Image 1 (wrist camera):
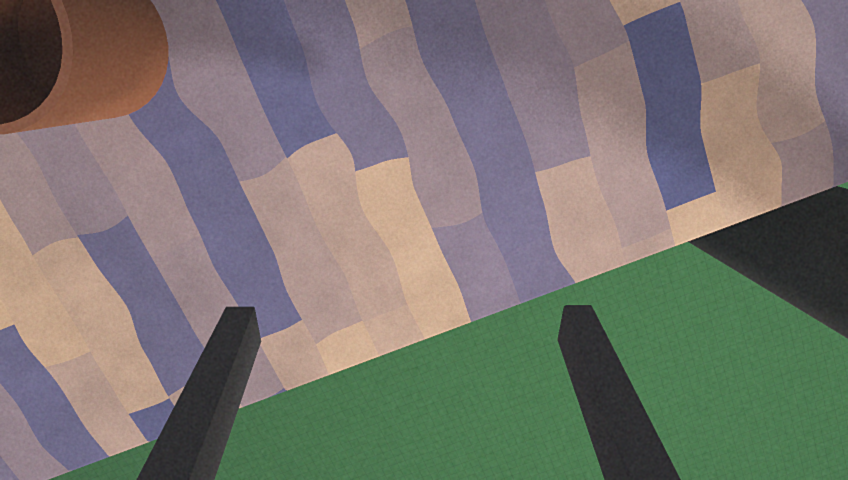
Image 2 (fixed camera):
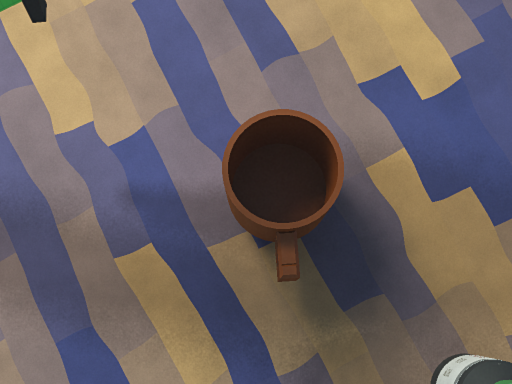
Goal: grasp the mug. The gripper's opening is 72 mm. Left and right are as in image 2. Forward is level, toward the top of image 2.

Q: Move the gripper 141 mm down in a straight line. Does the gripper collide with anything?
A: No
